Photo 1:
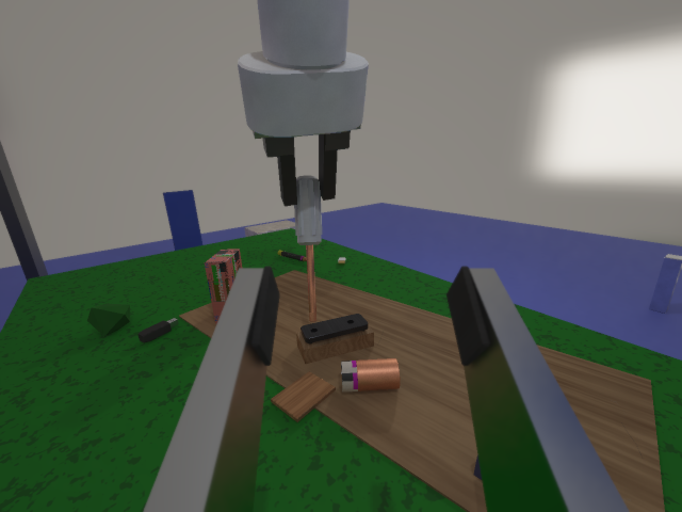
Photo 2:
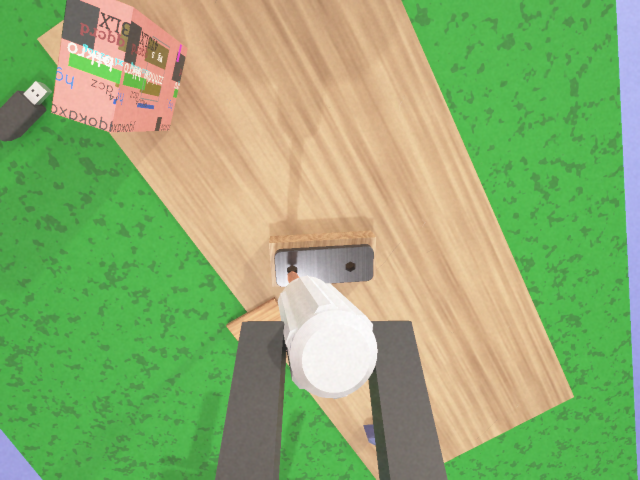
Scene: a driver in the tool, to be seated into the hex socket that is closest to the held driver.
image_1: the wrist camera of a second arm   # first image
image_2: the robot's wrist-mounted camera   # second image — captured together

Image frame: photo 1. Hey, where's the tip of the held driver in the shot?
[313, 321]

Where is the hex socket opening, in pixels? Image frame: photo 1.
[314, 330]

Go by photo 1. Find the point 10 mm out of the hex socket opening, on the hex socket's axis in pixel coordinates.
[313, 321]

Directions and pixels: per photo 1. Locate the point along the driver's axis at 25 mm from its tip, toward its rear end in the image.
[312, 297]

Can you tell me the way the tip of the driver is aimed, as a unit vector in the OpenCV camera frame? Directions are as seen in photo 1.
[0.04, 1.00, 0.05]

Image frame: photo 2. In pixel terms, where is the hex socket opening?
[292, 270]

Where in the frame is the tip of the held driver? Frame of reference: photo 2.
[292, 276]

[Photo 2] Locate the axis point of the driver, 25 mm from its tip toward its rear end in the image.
[295, 282]

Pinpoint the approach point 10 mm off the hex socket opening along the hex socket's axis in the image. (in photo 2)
[292, 276]

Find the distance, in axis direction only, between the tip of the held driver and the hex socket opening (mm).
11 mm

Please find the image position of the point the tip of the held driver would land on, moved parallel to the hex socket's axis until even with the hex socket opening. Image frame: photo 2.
[292, 270]

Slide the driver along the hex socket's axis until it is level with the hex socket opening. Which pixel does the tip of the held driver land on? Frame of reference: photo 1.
[313, 330]

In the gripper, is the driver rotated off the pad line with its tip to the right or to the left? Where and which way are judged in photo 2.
left

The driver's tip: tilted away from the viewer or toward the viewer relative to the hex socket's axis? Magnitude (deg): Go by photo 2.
away, 15°

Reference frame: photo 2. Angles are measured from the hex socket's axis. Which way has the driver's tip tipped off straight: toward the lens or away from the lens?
Away from the lens, by 15°.

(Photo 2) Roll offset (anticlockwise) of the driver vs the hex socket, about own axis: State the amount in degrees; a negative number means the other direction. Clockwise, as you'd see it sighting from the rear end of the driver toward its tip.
-2

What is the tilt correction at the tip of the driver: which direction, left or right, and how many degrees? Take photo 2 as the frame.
Right, 4°

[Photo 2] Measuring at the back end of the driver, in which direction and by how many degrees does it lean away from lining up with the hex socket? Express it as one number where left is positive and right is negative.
-4°

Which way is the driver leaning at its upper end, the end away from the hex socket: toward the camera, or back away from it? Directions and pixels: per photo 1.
Back away from it

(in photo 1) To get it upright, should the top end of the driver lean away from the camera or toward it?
toward
